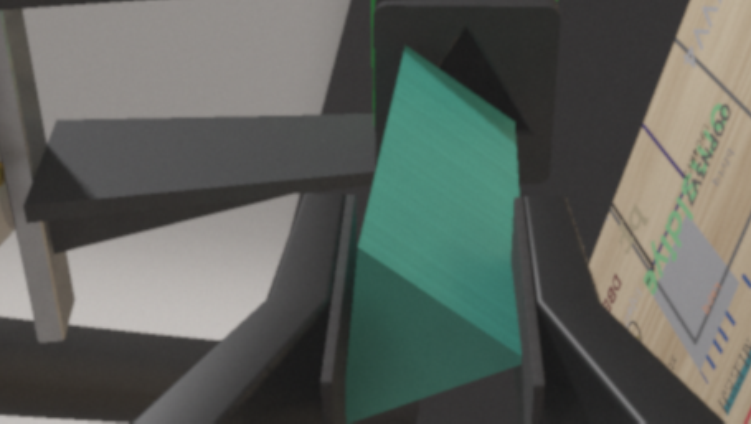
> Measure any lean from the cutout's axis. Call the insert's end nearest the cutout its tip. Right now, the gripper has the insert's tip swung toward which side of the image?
Right
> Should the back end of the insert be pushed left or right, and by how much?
Right, 2°
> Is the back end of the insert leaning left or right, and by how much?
Left, 2°
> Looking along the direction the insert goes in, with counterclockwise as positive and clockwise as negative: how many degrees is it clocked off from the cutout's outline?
25°
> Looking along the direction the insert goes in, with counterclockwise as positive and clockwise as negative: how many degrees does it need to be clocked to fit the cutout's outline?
-25°
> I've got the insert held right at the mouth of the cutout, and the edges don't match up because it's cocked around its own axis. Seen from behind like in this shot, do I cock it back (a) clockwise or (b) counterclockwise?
a
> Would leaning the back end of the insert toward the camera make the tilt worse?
Yes
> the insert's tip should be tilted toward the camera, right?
yes
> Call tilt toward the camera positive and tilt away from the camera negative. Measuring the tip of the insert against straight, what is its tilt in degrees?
-9°
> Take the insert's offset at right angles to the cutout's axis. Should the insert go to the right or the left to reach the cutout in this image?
The right
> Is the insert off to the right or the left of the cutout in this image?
The left
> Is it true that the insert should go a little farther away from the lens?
No
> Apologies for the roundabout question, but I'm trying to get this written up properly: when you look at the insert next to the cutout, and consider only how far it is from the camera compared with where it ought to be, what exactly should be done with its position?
Move it closer to the camera
